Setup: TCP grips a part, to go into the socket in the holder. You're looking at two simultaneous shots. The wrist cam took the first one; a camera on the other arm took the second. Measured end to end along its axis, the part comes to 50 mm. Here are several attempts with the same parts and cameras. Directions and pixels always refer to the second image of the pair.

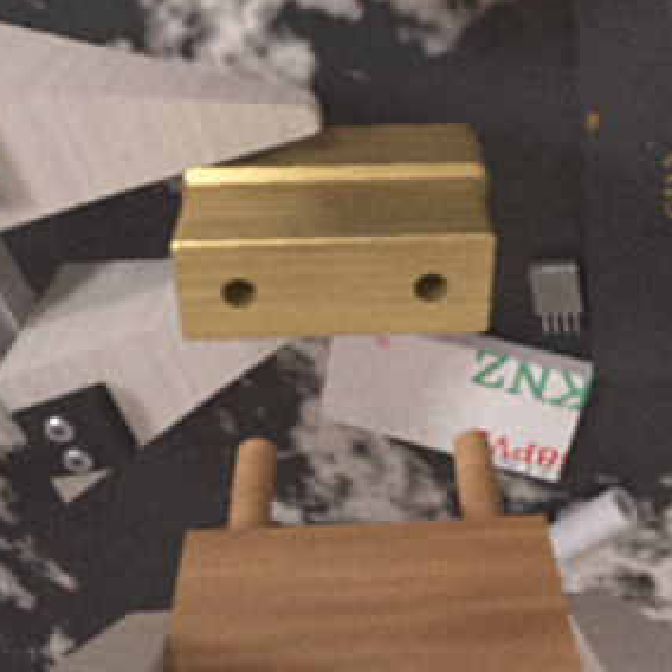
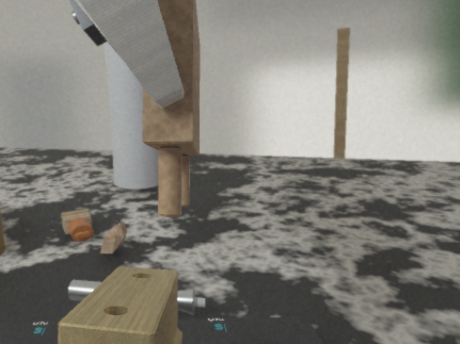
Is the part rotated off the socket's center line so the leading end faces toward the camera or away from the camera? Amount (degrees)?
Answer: 0 degrees
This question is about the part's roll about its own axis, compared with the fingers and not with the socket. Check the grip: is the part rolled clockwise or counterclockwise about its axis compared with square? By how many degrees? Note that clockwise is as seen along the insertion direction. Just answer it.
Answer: 0 degrees
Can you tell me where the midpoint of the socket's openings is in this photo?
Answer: (131, 290)

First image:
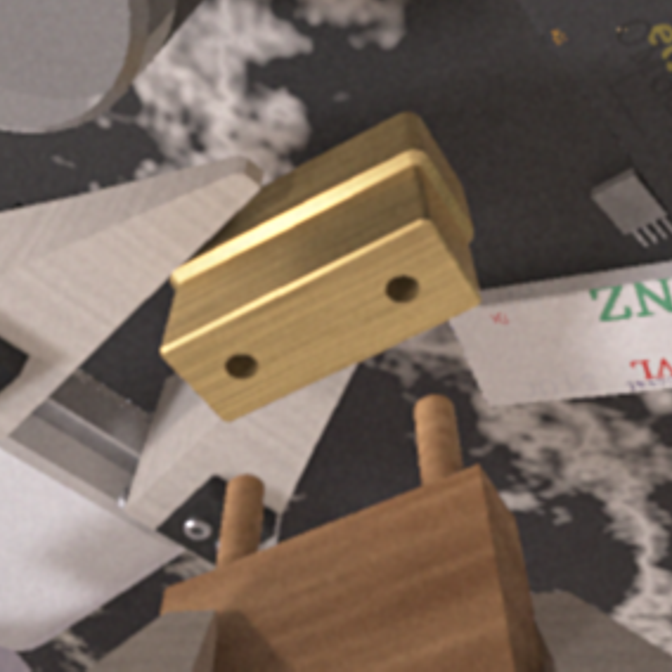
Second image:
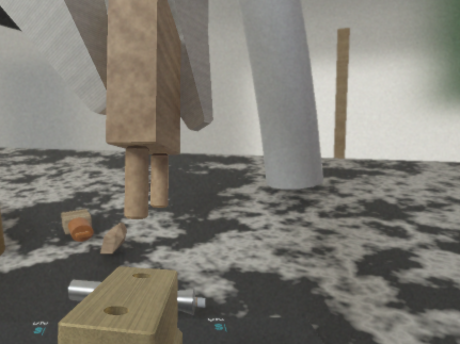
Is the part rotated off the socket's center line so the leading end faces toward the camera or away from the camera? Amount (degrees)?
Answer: away, 1 degree
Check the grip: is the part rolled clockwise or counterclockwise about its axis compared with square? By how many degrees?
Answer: counterclockwise, 28 degrees
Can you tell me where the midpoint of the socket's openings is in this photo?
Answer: (131, 290)

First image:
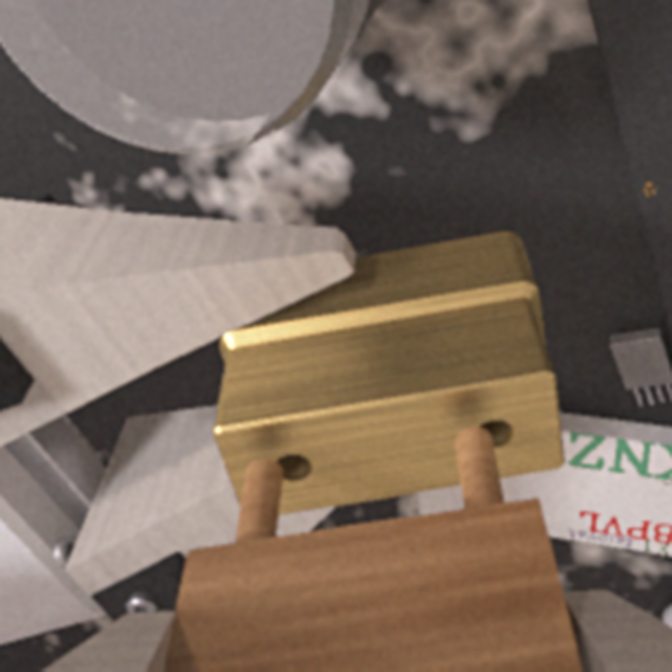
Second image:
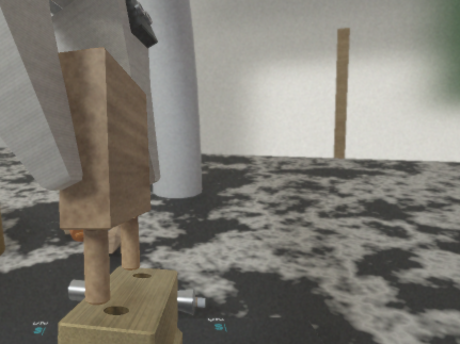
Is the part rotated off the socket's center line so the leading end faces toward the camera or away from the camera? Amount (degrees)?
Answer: toward, 1 degree
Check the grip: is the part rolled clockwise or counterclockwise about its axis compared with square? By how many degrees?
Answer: counterclockwise, 9 degrees
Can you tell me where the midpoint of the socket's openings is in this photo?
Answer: (131, 290)

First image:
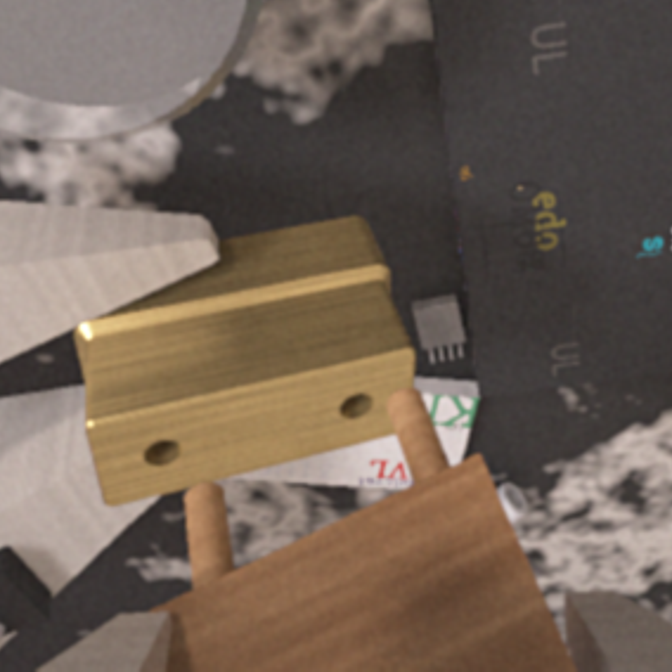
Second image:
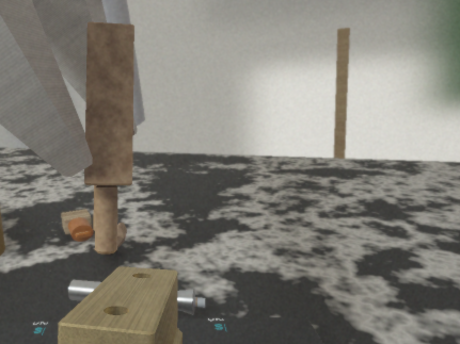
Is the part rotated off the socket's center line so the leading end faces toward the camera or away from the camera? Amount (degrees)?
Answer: away, 1 degree
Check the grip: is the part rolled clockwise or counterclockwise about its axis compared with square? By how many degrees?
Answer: counterclockwise, 18 degrees
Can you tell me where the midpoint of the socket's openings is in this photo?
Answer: (131, 290)
